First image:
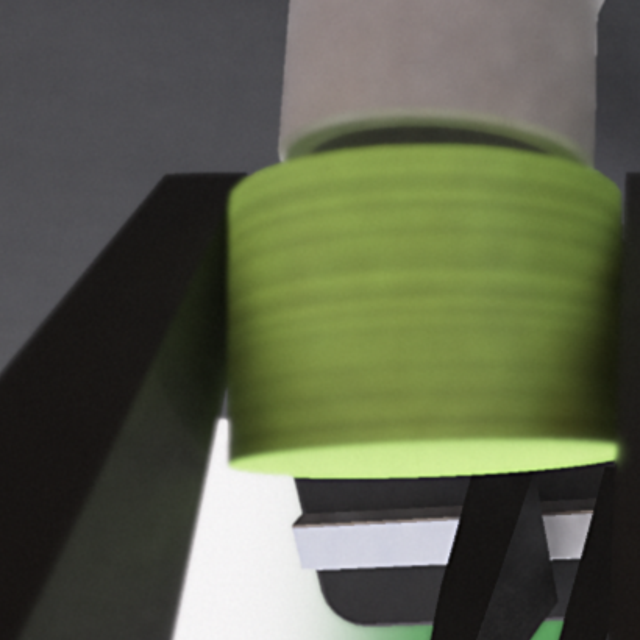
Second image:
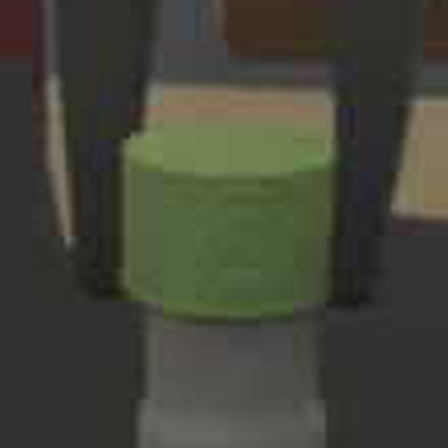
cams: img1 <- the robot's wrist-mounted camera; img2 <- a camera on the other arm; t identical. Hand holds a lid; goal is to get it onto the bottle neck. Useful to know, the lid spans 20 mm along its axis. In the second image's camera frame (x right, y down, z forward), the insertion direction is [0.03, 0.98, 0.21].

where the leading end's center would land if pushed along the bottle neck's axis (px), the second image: (225, 299)
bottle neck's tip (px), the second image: (230, 298)
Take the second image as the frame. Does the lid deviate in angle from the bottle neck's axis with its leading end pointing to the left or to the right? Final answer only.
left
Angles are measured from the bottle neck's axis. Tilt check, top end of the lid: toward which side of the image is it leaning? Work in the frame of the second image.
Right
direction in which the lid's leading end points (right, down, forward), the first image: [-0.05, -0.98, 0.21]
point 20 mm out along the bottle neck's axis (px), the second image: (228, 161)
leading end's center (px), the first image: (430, 201)
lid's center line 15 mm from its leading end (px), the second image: (228, 182)
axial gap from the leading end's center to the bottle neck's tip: 2.3 mm
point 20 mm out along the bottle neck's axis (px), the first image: (427, 429)
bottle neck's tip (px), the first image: (438, 171)
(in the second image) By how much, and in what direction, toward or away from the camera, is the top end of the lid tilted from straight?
3° toward the camera
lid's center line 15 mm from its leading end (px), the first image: (433, 394)
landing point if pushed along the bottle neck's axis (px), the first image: (431, 174)
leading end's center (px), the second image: (224, 284)
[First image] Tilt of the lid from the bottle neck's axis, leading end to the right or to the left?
left
